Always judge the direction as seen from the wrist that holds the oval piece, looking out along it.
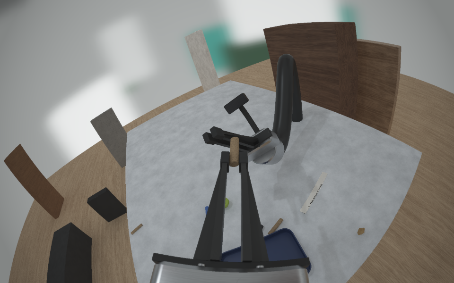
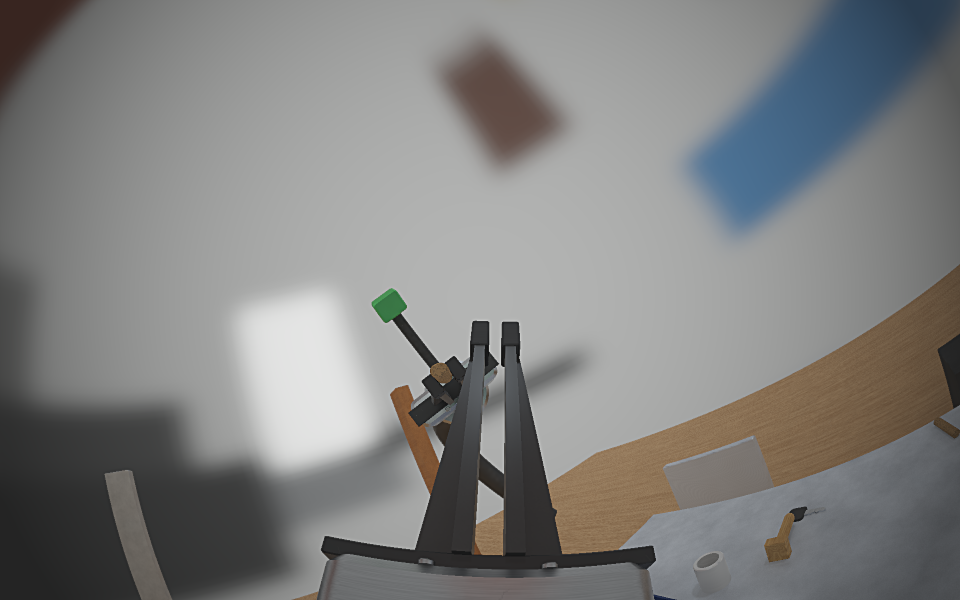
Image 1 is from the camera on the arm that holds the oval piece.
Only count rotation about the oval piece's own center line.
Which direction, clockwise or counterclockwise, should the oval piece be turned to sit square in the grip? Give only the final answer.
Clockwise
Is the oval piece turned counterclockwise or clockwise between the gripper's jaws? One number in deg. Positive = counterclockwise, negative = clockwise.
16
